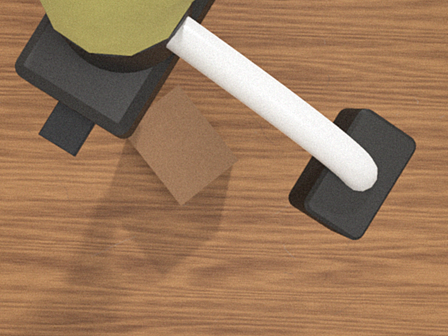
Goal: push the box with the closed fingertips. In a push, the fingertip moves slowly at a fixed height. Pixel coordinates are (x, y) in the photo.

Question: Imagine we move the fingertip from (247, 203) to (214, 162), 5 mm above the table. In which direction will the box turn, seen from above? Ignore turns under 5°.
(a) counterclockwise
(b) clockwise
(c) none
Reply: a
